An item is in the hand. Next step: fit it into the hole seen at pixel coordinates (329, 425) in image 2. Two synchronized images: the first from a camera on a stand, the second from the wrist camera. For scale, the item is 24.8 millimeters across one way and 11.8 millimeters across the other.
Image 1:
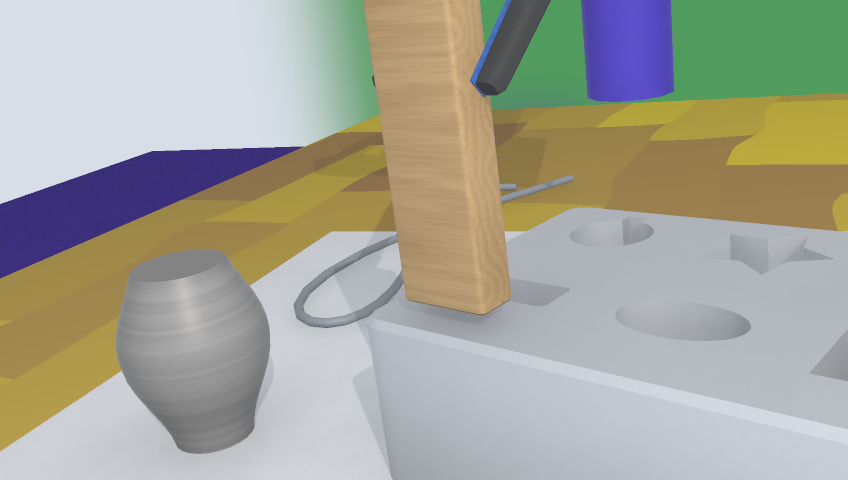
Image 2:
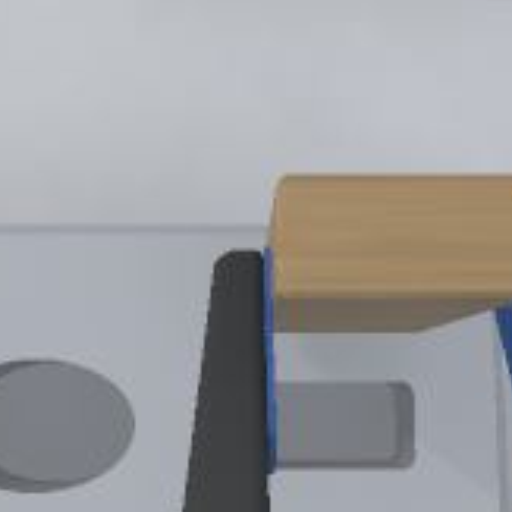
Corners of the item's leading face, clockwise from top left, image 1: [407, 300], [435, 285], [510, 299], [483, 316]
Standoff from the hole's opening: 4.4 mm
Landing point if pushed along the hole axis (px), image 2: [340, 296]

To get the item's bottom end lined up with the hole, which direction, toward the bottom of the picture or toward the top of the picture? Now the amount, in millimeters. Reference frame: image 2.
19.8 mm down

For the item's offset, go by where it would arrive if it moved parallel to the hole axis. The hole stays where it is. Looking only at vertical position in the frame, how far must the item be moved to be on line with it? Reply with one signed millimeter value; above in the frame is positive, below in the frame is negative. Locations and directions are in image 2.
-19.8 mm
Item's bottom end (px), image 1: [458, 300]
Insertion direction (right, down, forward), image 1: [0.13, 0.95, 0.30]
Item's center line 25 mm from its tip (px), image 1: [445, 200]
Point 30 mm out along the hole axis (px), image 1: [503, 176]
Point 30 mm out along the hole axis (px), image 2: [346, 432]
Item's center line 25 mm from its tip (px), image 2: [358, 280]
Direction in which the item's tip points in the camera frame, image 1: [0.13, 0.95, 0.30]
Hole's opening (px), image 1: [514, 290]
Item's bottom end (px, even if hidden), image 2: [343, 294]
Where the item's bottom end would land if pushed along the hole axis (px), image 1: [460, 317]

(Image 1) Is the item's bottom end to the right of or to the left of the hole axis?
Left

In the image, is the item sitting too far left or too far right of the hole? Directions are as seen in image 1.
Left

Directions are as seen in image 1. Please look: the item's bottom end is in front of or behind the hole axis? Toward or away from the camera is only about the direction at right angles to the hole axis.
In front

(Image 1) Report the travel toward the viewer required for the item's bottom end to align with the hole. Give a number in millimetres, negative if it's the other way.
-13.9
